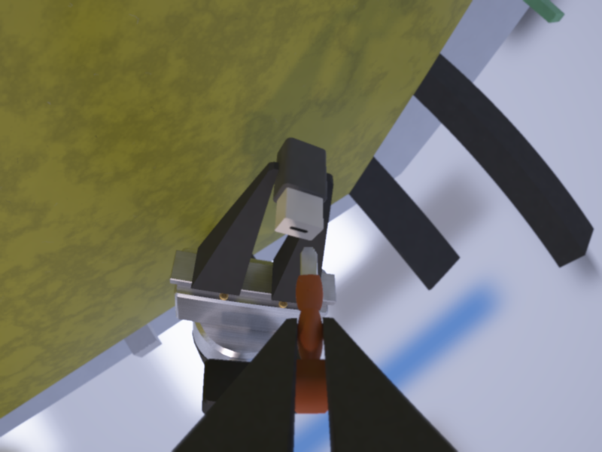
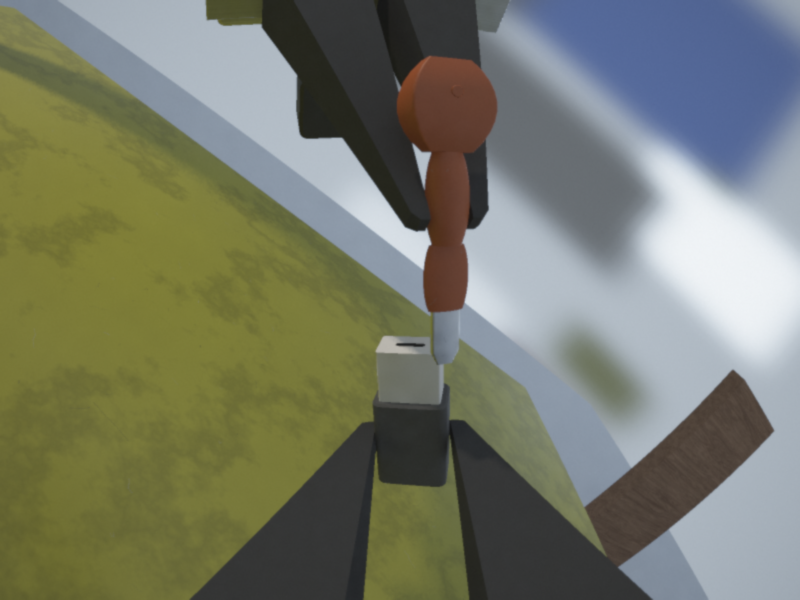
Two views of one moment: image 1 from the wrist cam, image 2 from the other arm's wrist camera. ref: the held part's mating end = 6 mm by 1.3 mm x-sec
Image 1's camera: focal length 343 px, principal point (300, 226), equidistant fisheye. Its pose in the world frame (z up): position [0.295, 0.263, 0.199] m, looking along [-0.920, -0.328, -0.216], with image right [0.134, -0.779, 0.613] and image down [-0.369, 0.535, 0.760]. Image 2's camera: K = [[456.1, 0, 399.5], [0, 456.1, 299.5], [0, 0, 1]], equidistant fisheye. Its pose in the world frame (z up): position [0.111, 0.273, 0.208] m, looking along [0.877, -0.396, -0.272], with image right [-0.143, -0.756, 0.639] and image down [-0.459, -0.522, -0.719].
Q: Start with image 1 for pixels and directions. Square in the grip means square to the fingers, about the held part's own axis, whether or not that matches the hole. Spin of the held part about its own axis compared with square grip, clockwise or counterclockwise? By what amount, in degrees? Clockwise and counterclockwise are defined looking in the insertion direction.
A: 0 degrees

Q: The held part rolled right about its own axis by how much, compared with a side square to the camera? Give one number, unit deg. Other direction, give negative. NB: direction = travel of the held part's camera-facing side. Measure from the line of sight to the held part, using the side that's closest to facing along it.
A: 0

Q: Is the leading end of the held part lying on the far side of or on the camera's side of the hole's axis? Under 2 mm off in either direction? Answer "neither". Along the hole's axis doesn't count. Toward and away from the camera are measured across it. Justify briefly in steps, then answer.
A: Image 1: tip at (308, 247), hole at (298, 229)
Image 2: tip at (444, 363), hole at (410, 344)
Let g be the gap along the axis, d the offset away from image 1's camera, and s the offset to the right in image 1
s ≈ 3.4 mm
In image 1 it looks 6.2 mm out along the axis: 0.85 g + 0.52 d - 0.01 s = 6.2
In image 2 it looks -3.9 mm out along the axis: 0.92 g - 0.38 d + 0.11 s = -3.9
Solving: g = 0.2 mm, d = 11.7 mm
Answer: Far side

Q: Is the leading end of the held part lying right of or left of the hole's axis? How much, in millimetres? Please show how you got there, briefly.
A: Tip at (308, 247), hole at (298, 229)
Gap along the axis ≈ 0.2 mm
Pushed straight in, it lands at (308, 246)
Its miss has a component of 10.1 px right
Scale that way ≈ 2.94 px/mm
Offset = 10.1 / 2.94 = 3.4 mm
Answer: 3.4 mm right

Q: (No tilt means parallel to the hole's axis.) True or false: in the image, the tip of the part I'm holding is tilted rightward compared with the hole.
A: False

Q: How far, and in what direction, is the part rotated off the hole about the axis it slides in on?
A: 27 degrees counterclockwise
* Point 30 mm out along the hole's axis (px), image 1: (295, 319)
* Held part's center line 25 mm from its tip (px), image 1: (309, 315)
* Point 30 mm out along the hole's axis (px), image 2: (405, 204)
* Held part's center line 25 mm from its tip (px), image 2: (446, 235)
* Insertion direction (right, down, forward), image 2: [0.04, 0.95, 0.31]
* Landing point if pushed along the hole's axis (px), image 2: (444, 364)
